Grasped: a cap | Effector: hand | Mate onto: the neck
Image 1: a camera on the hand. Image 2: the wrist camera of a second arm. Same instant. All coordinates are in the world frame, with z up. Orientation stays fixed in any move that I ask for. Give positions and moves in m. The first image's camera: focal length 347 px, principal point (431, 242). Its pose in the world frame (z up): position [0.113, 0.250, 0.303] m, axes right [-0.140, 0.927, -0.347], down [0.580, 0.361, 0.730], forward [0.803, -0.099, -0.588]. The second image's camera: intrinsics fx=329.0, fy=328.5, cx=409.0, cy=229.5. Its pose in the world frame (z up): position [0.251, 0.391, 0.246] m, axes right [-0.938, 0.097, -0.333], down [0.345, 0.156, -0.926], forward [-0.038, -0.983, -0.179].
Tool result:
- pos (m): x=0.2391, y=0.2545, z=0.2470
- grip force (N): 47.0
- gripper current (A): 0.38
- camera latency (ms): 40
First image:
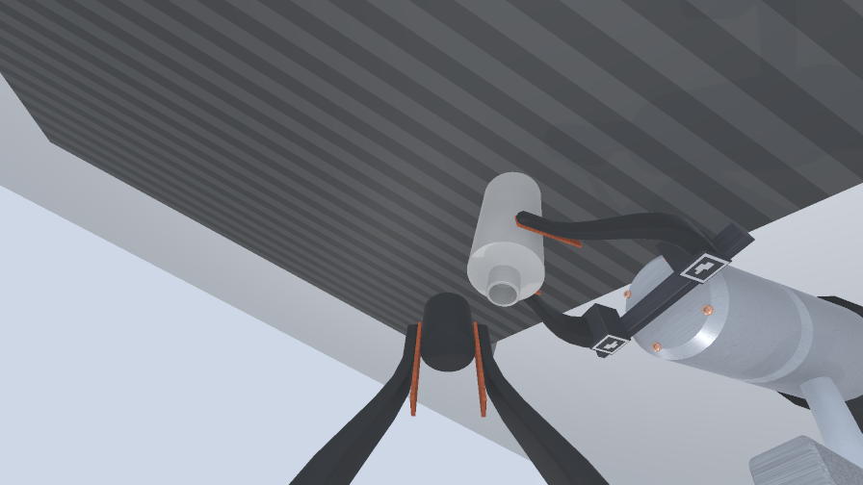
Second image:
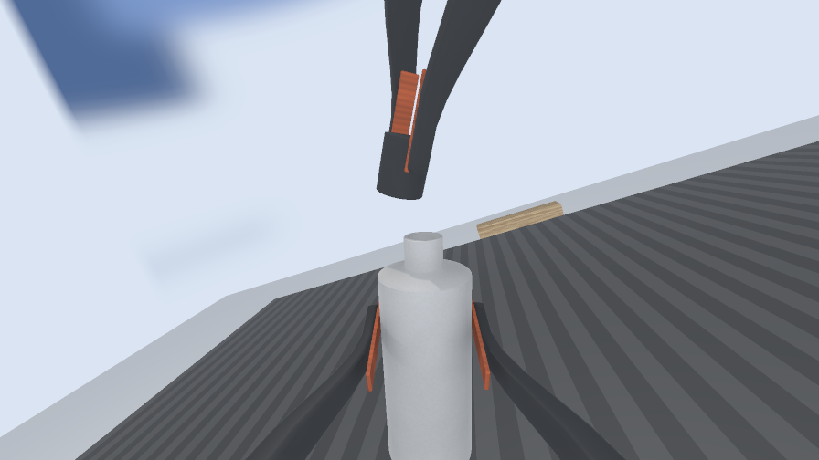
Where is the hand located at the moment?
x=0.2391, y=0.2545, z=0.2470

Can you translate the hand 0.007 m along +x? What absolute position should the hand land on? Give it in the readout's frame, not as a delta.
x=0.2461, y=0.2545, z=0.2470

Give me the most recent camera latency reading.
40 ms
